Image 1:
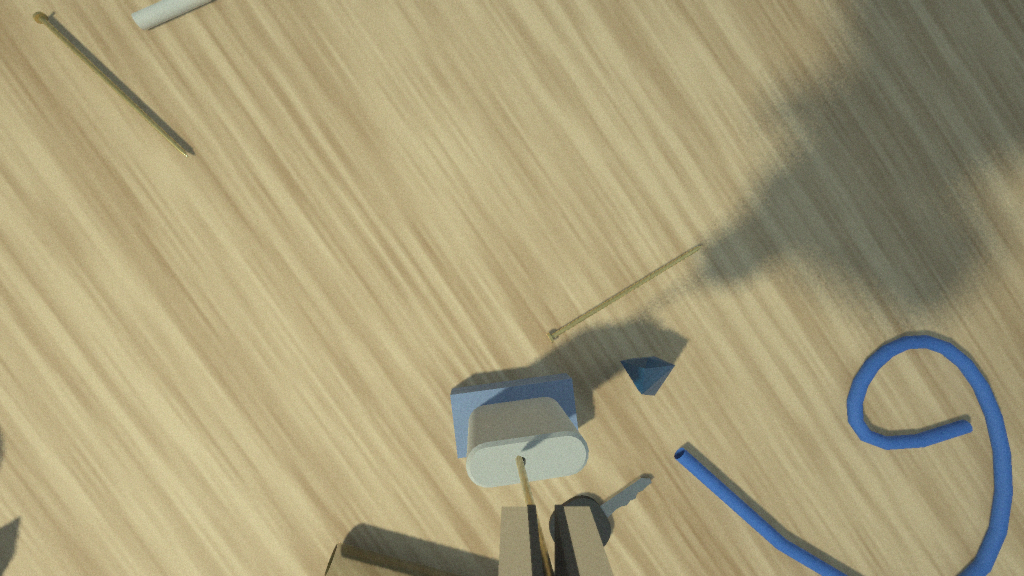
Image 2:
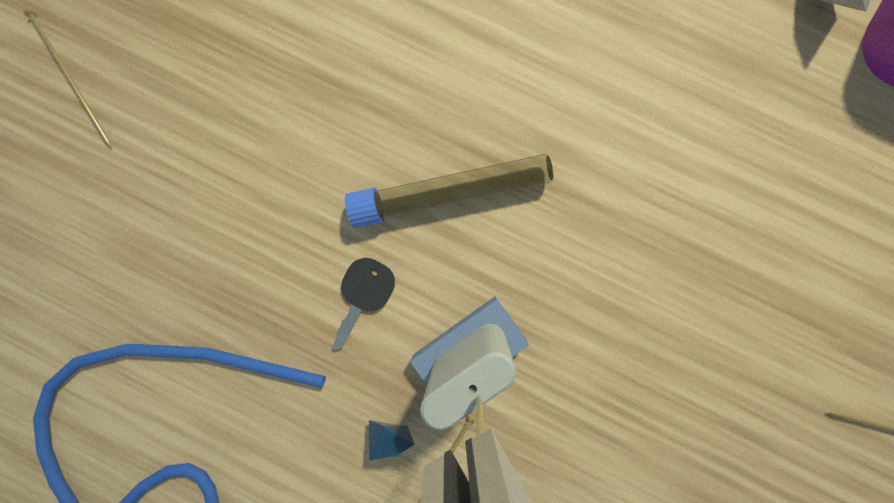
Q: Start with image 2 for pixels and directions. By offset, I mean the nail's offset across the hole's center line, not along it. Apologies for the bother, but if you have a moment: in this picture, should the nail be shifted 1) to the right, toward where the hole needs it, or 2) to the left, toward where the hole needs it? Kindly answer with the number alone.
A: 2
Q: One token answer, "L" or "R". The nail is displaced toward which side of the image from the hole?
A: R
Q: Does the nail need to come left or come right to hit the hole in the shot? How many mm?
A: Left, 2 mm
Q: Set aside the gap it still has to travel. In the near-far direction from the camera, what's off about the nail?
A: It's too far from the camera.
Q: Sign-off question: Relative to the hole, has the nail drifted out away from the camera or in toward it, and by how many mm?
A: Out away from the camera, 2 mm
